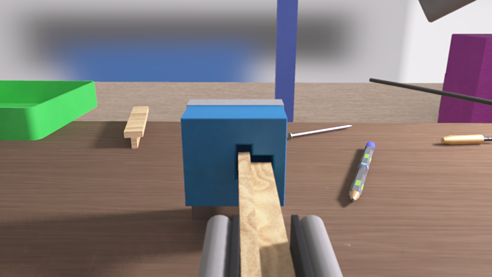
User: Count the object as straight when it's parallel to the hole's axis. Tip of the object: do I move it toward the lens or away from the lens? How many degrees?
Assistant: Away from the lens, 2.5°

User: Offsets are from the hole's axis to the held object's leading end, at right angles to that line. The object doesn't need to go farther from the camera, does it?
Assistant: No, it doesn't.

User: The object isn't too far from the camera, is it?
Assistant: Yes, it is.
